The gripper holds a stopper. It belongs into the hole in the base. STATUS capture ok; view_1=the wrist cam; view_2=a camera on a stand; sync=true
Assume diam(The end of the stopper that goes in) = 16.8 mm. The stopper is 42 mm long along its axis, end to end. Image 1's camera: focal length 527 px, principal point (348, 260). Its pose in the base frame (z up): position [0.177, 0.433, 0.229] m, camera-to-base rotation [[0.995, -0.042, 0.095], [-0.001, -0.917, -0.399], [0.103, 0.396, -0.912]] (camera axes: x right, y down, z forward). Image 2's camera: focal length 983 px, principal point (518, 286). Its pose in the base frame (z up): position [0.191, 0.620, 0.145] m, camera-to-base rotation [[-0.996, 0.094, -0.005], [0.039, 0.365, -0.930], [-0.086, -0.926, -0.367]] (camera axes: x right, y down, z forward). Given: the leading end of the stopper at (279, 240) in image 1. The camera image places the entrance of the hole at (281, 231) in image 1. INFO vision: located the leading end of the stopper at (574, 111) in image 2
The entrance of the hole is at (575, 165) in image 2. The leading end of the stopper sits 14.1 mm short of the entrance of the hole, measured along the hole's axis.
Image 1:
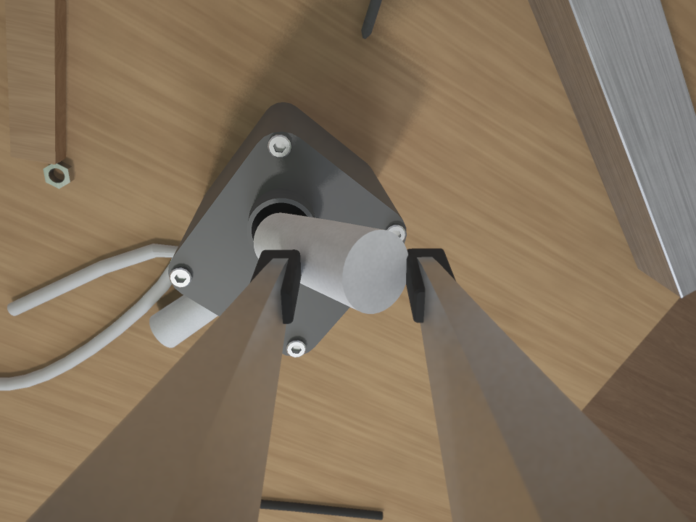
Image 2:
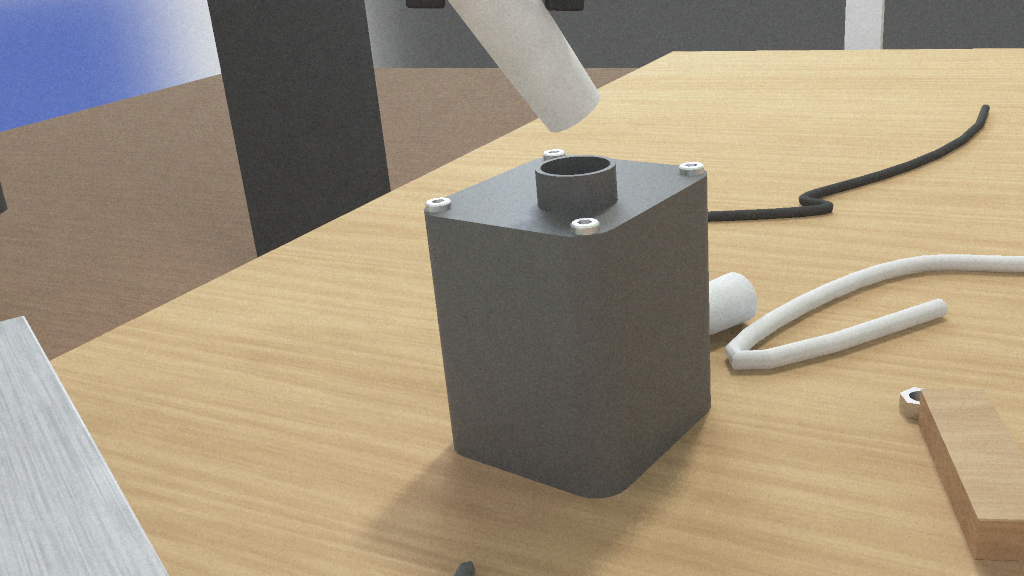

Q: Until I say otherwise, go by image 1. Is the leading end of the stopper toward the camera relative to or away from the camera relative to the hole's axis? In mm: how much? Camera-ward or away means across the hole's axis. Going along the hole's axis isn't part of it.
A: Toward, 2.4 mm
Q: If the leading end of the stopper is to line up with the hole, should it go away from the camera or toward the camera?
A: Away
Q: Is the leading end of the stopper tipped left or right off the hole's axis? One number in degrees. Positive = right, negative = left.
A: -29.1
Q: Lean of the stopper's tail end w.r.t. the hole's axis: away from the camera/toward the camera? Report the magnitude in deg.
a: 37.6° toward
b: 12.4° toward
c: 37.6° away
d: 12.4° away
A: b
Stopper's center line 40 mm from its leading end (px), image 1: (370, 270)
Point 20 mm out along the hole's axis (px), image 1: (280, 257)
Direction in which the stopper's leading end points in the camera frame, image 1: [-0.59, -0.18, 0.79]
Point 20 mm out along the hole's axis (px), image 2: (569, 86)
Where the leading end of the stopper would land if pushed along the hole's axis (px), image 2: (577, 167)
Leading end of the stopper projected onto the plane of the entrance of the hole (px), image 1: (279, 223)
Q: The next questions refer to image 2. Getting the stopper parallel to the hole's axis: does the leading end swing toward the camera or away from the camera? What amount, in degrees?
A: Toward, 12.1°
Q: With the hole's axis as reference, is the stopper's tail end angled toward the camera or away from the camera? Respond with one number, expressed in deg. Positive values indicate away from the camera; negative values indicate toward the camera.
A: -12.1
